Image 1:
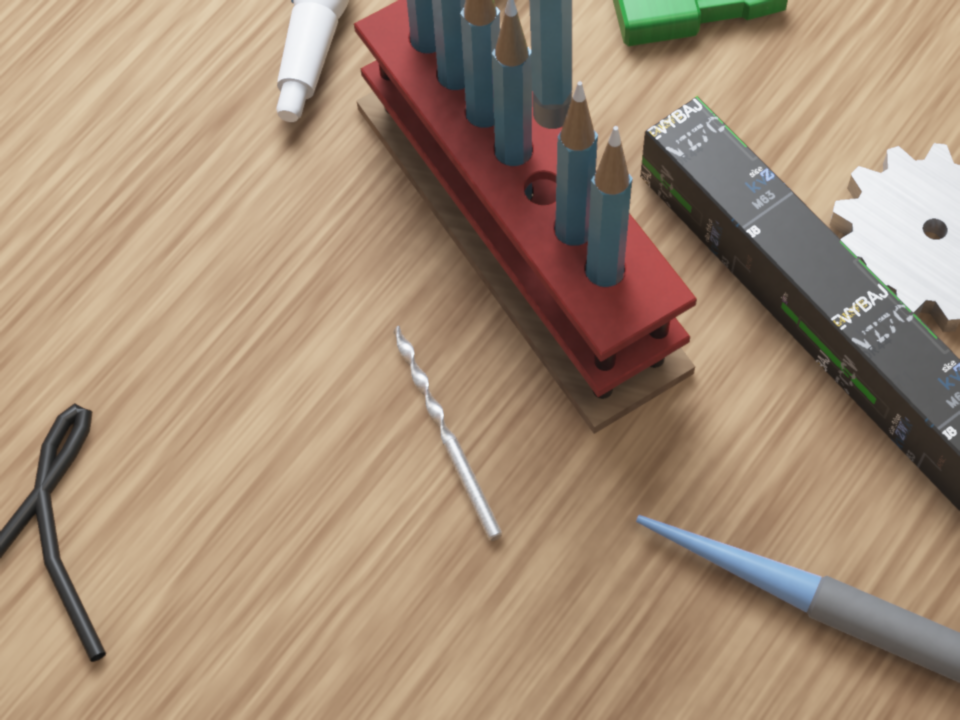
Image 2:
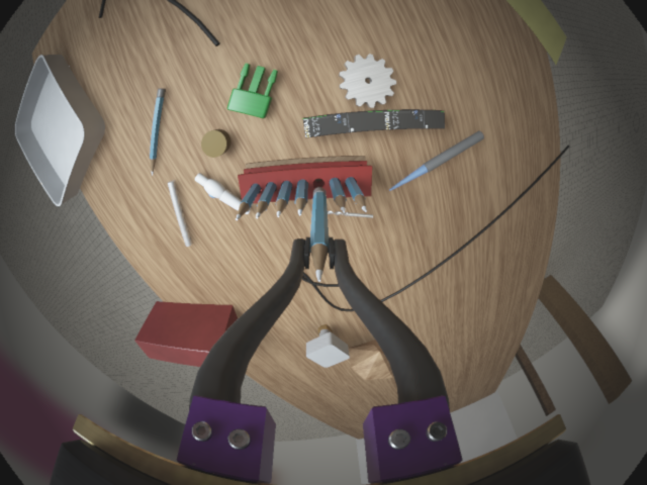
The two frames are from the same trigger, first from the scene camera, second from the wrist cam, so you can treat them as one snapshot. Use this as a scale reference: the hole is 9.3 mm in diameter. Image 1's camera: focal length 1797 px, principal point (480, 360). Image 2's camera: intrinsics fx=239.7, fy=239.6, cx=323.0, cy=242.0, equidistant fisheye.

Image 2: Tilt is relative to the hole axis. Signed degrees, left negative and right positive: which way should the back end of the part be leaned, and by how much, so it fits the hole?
+2.2°
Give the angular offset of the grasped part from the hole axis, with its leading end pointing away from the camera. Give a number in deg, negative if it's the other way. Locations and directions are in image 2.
0.2
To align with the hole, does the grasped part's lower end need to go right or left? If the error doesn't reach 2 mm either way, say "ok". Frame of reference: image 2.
ok
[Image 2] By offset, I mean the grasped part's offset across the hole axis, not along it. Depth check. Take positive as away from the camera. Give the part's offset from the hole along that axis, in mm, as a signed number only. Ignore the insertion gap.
-2
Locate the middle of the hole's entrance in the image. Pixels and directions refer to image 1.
(543, 187)
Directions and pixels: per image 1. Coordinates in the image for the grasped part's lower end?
(552, 115)
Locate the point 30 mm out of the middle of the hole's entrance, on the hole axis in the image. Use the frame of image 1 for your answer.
(544, 116)
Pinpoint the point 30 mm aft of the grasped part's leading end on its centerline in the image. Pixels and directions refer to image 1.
(551, 30)
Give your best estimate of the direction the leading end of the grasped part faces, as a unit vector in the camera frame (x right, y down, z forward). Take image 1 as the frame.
[0.05, 0.47, 0.88]
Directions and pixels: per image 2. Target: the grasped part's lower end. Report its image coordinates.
(319, 192)
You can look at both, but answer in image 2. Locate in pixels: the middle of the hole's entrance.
(318, 183)
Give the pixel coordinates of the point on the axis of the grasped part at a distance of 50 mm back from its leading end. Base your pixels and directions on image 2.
(319, 225)
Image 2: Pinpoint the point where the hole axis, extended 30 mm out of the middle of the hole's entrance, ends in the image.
(320, 196)
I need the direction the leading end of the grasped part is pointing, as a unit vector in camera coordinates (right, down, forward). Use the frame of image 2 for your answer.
[-0.01, -0.52, 0.85]
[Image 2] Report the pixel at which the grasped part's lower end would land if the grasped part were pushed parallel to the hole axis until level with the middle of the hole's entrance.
(318, 181)
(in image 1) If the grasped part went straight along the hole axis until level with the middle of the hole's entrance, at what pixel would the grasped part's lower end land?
(551, 182)
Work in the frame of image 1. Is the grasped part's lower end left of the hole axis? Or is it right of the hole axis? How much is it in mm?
right, 2 mm
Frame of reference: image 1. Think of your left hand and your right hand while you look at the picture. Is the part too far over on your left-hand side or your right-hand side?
It's too far over on the right-hand side.
